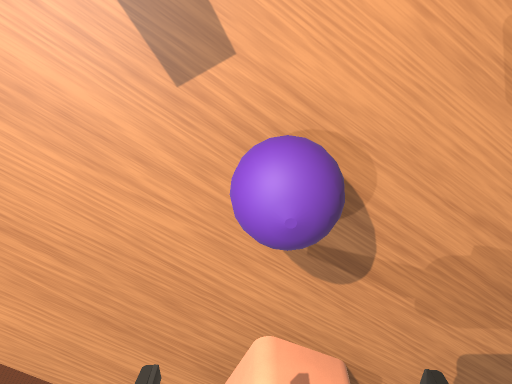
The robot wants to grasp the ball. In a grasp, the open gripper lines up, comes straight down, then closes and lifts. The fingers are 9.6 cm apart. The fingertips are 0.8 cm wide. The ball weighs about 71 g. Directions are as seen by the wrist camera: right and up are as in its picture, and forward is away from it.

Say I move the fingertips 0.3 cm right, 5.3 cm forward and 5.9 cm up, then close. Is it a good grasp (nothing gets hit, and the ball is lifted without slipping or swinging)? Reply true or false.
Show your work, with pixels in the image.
Open fingertips: [195, 205] and [377, 206]
Their height above the table: 3.8 cm
Way in: clear.
The fingers overlap it by 2.3 cm from their tips.
Width at the pads: 5.8 cm
Once gripped, the pads press on it about 15° from head-on.
Weight: about 71 g
Center of mass: [286, 192], 0.4 cm horizontally from the middle of where it's gripped
The pads can hold that.
Answer: true

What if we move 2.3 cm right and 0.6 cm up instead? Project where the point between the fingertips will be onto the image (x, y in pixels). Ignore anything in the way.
[352, 356]

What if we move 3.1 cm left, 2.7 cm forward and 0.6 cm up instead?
[213, 327]

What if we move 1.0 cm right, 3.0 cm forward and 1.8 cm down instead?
[304, 377]

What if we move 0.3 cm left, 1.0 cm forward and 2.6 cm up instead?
[281, 293]
